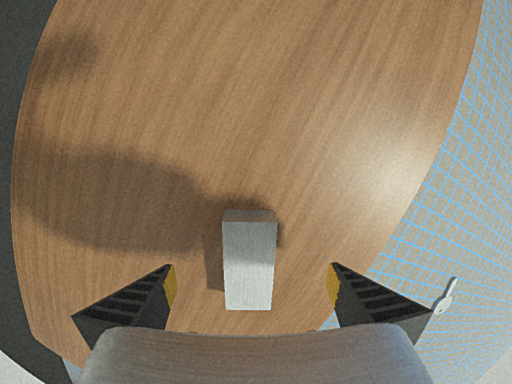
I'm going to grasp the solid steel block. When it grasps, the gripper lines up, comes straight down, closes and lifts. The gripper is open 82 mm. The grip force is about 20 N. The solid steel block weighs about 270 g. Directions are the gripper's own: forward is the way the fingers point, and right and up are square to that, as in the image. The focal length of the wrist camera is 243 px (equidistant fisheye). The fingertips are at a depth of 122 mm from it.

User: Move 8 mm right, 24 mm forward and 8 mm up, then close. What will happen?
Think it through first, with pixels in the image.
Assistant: Open fingertips: [196, 243] and [330, 241]
Their height above the table: 8 mm
Way in: clear.
The fingers overlap it by 9 mm from their tips.
Width at the pads: 30 mm
Once gripped, the pads press on it about 5° from head-on.
Weight: about 270 g
Center of mass: [248, 263], 14 mm horizontally from the middle of where it's gripped
The pads can hold that.
Answer: It's held firmly, and lifts cleanly.

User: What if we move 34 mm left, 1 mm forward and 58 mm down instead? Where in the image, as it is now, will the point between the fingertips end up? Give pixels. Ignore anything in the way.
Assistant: [201, 340]

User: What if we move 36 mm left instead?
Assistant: [184, 277]

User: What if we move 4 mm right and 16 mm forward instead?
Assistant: [257, 261]

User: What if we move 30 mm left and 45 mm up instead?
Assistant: [184, 197]

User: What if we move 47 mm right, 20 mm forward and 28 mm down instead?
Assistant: [321, 288]

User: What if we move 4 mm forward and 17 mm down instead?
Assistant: [251, 297]

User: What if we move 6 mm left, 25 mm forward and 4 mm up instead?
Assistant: [241, 247]
